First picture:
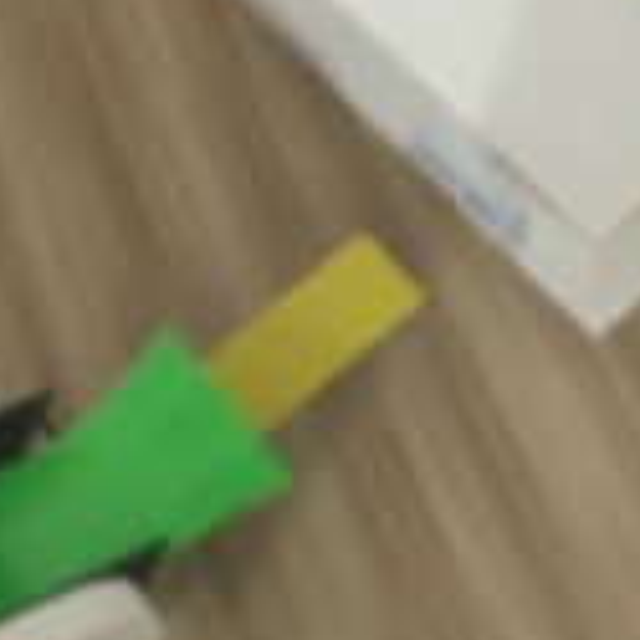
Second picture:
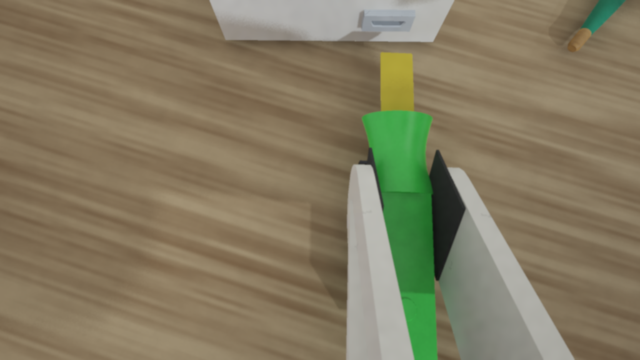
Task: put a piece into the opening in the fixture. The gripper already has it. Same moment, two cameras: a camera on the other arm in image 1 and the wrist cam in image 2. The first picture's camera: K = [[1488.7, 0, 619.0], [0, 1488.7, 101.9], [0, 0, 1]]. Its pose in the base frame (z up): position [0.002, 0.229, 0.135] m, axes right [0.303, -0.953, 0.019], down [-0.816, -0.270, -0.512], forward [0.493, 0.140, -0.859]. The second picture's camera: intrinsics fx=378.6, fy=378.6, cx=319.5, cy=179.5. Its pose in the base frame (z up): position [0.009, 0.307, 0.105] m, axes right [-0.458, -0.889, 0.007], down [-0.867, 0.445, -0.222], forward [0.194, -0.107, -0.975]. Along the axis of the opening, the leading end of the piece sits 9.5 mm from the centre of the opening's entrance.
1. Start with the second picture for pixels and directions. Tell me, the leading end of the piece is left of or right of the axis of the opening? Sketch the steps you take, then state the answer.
Tip at [395, 54], opening at [387, 24]
Gap along the axis ≈ 9.5 mm
Pushed straight in, it lands at [394, 23]
Its miss has a component of 6.9 px right
Scale that way ≈ 3.72 px/mm
Offset = 6.9 / 3.72 = 1.9 mm
Answer: Right
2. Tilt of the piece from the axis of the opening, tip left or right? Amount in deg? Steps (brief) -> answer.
Tip at [395, 54]
50 mm back along its center line: [399, 242]
If it were straight, that would be at [403, 242]
The difference has a component of 4.3 px left
At about 4.24 px/mm, that's 4.3 / 4.24 = 1.0 mm
Its rear end leans asin(1.0 / 50) = 1° that way, so its tip points right
Answer: Right, 1 degree
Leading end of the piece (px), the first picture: [395, 268]
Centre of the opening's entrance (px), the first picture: [461, 191]
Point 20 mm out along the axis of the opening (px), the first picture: [290, 332]
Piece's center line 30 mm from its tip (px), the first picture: [113, 498]
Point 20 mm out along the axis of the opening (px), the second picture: [390, 91]
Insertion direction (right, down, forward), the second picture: [0.01, -0.98, 0.22]
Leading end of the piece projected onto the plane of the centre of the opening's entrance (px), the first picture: [474, 202]
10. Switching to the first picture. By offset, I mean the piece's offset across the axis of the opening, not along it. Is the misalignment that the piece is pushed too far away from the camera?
No
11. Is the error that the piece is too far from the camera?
No
